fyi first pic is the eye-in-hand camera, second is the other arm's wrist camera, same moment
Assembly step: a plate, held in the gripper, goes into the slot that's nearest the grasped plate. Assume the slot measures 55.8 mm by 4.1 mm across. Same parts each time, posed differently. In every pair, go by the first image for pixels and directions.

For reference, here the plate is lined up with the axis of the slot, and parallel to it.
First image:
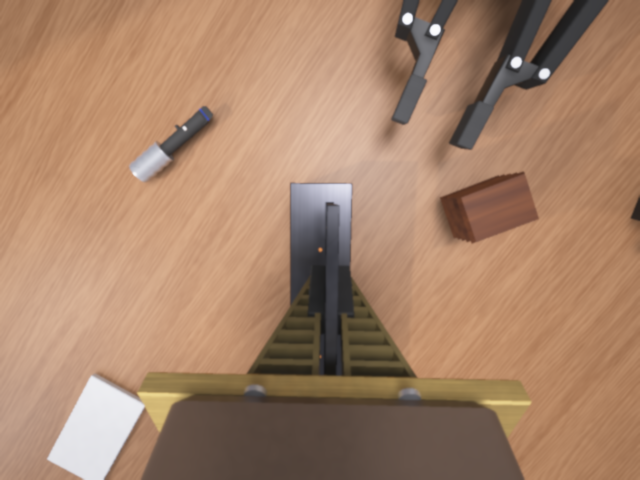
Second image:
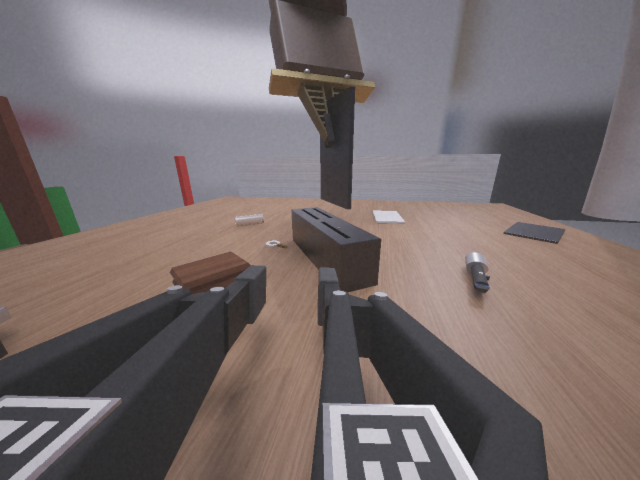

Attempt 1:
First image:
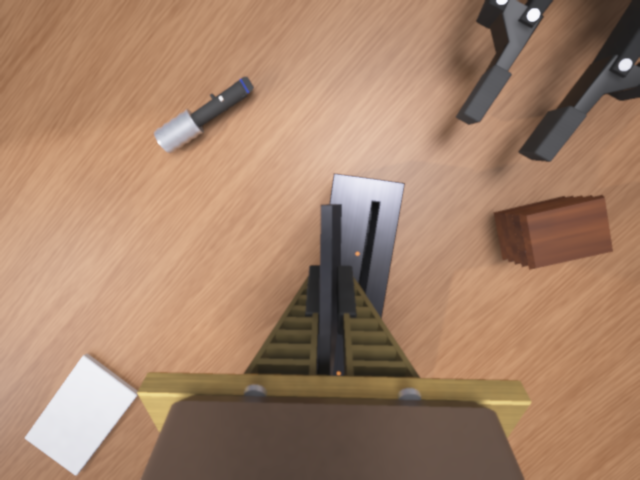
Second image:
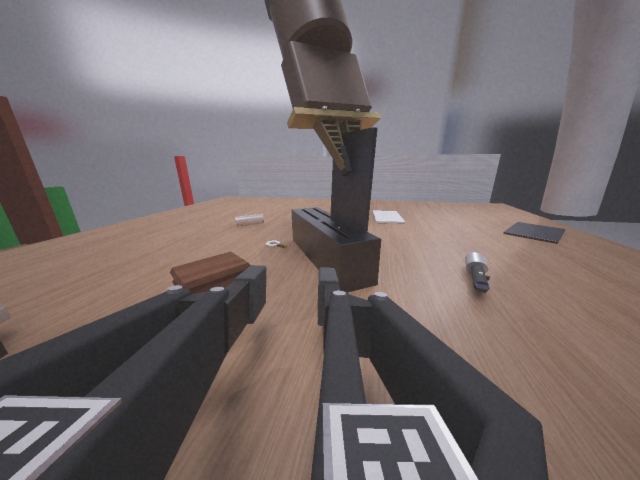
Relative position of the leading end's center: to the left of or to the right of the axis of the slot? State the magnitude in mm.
left, 15.3 mm

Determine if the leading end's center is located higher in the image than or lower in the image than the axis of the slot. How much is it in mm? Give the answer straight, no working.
lower, 1.0 mm
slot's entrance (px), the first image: (367, 255)
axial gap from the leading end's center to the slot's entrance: 0.3 mm

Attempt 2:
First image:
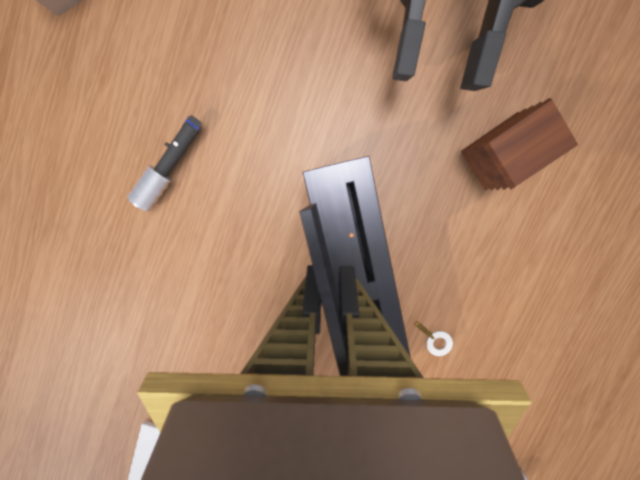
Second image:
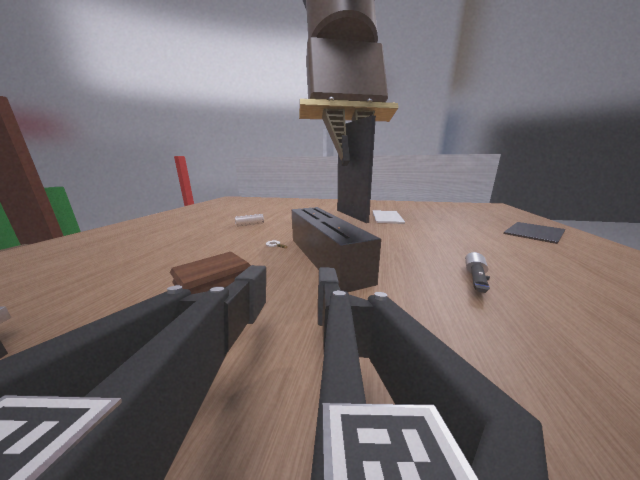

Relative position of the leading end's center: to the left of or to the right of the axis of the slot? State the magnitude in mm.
left, 19.2 mm

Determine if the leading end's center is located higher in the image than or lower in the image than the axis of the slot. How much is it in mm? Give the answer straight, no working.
lower, 10.7 mm
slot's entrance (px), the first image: (360, 233)
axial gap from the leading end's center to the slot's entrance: 8.2 mm

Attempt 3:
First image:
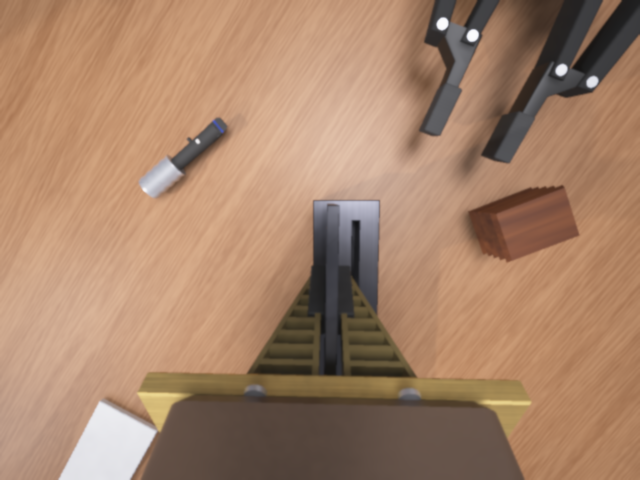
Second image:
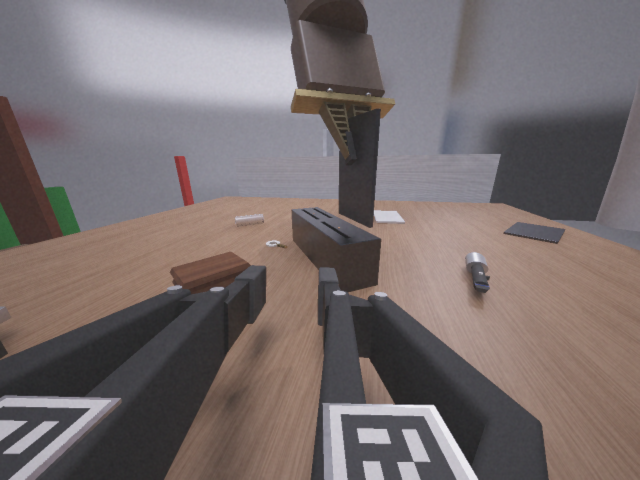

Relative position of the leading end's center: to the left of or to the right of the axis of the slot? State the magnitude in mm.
left, 14.3 mm

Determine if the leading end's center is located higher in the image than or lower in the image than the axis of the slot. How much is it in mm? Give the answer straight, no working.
higher, 9.9 mm
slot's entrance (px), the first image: (355, 271)
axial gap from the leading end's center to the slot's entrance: 9.3 mm

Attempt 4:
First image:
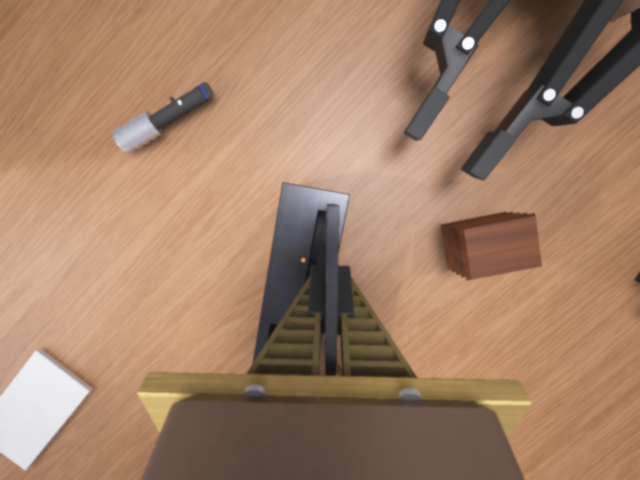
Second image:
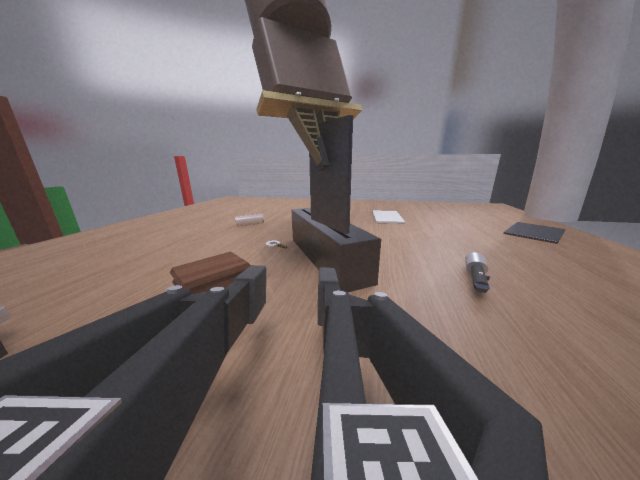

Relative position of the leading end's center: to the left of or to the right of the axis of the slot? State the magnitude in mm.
right, 9.0 mm

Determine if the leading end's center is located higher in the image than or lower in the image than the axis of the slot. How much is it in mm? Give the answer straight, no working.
higher, 3.9 mm
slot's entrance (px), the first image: (312, 261)
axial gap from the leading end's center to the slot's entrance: 5.4 mm

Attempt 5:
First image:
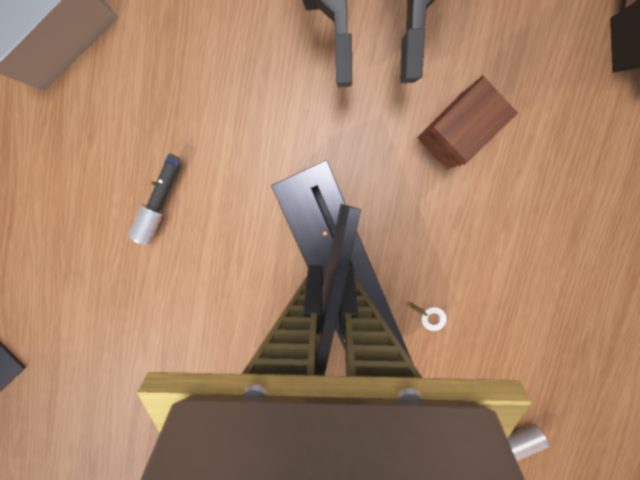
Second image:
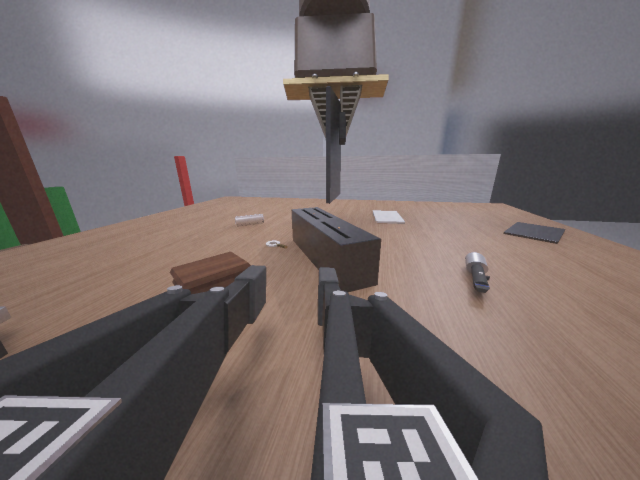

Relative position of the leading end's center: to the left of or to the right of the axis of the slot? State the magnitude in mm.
left, 0.3 mm

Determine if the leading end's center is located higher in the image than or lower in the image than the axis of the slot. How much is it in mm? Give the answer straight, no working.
lower, 11.3 mm
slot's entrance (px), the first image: (332, 229)
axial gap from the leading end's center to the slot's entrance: 25.8 mm
